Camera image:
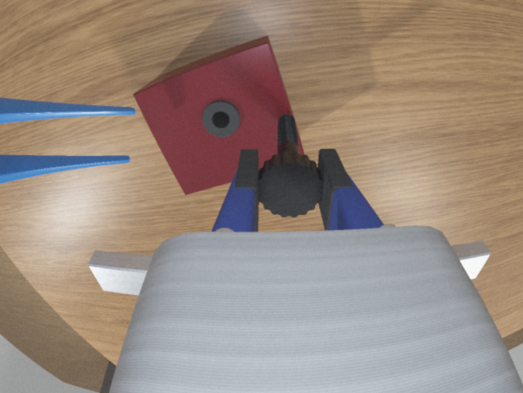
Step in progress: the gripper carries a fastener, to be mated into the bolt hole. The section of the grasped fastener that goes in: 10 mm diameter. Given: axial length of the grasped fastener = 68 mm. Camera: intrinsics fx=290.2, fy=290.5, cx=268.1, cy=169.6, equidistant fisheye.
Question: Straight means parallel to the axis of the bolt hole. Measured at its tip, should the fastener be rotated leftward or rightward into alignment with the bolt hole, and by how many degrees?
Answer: Leftward, 2.8°

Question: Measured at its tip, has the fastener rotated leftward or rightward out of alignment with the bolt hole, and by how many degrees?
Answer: Rightward, 2.8°

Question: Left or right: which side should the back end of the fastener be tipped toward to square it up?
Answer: Right

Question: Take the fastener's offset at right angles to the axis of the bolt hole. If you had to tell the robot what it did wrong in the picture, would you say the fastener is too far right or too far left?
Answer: I'd say it's too far right.

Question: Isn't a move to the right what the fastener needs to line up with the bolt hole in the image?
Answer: No

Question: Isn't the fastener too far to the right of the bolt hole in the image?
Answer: Yes
